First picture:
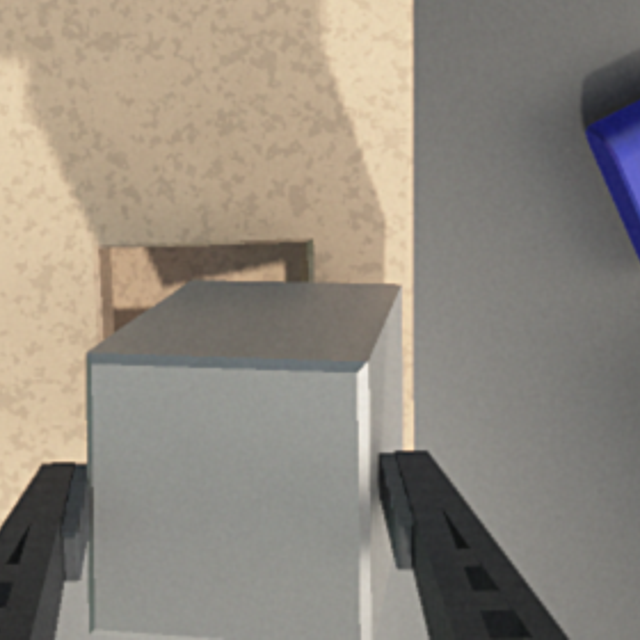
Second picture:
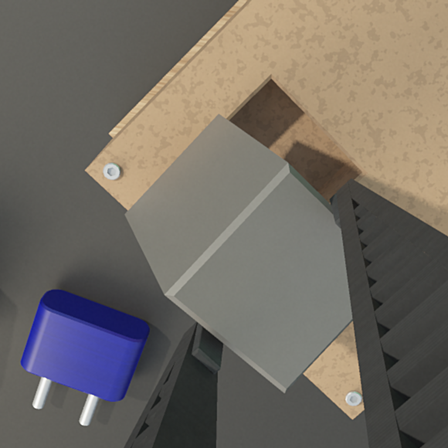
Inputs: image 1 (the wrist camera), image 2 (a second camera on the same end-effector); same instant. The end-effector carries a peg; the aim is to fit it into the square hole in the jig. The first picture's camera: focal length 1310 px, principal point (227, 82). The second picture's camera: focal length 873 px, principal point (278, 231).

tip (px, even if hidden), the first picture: (297, 386)
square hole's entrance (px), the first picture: (206, 345)
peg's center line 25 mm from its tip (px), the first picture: (273, 424)
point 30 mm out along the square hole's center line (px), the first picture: (205, 422)
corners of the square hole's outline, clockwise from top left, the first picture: (98, 250), (308, 243), (311, 437), (108, 444)
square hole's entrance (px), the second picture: (270, 172)
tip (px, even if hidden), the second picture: (218, 206)
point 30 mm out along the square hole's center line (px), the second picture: (270, 200)
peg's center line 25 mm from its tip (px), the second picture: (241, 232)
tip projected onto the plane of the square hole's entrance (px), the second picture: (220, 198)
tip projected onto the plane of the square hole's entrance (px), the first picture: (294, 366)

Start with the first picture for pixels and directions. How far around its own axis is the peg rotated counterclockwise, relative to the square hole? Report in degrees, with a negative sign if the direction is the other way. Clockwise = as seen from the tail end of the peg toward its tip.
0.0

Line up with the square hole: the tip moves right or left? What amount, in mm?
15.5 mm left

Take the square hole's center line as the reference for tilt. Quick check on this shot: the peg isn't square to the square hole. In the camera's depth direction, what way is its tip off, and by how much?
Away from the camera, 12.2°

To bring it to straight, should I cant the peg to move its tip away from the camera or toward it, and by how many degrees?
Tip toward the camera, 12.2°

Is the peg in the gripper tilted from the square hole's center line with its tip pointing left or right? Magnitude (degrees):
11.3° right

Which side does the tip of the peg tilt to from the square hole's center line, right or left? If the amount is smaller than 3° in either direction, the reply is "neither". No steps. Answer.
right

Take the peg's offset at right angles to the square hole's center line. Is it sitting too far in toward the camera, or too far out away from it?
Too far out away from it

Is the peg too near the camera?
No
